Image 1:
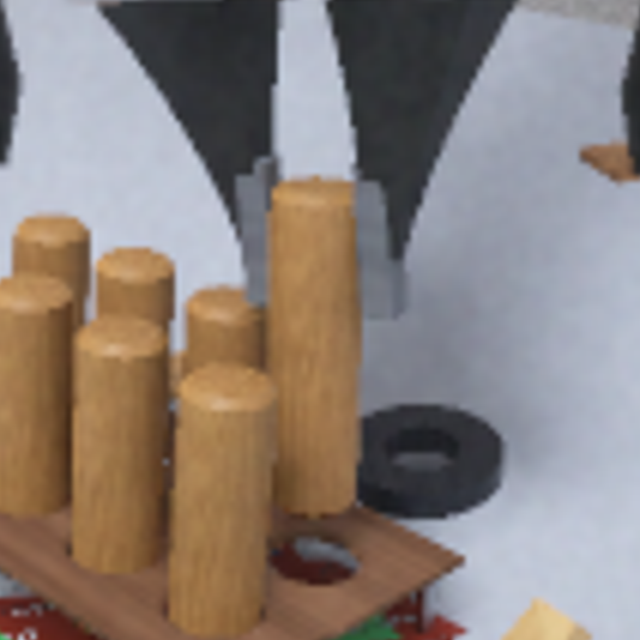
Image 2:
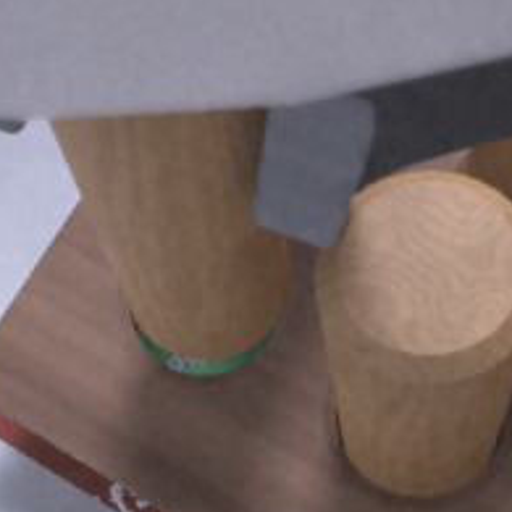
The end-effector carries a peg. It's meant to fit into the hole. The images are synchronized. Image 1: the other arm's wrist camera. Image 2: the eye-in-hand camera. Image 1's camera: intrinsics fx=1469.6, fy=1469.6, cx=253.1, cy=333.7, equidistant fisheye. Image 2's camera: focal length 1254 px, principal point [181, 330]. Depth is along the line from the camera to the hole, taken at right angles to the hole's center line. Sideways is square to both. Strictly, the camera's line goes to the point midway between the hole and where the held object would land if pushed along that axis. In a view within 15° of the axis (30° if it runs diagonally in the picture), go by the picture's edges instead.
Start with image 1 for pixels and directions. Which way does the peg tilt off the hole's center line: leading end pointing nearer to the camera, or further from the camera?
Nearer

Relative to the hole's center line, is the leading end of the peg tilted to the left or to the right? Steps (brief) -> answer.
Leading end at [312, 502]
50 mm back along its center line: [316, 294]
If it were straight, that would be at [332, 297]
The difference has a component of 16.2 px to the left
At about 4.67 px/mm, that's 16.2 / 4.67 = 3.5 mm
Its rear end leans asin(3.5 / 50) = 4° that way, so its leading end points to the right
Final answer: Right

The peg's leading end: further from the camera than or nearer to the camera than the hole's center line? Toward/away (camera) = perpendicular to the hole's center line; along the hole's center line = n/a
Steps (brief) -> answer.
Image 1: leading end at [312, 502], hole at [314, 557]
Image 2: leading end at [208, 286], hole at [205, 297]
Let g be the gap along the axis, d the offset away from image 1's camera, and s the offset to the right in image 1
s ≈ -1.8 mm
In image 1 it looks 12.3 mm out along the axis: 0.86 g + 0.51 d = 12.3
In image 2 it looks 1.1 mm out along the axis: 0.36 g - 0.9 d + 0.25 s = 1.1
Solving: g = 12.4 mm, d = 3.2 mm
Final answer: Further
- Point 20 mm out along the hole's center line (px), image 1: [322, 480]
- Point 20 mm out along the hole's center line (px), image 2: [180, 242]
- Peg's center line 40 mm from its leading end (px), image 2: [178, 152]
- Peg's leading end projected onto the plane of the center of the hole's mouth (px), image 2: [221, 317]
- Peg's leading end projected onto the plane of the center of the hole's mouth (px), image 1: [307, 549]
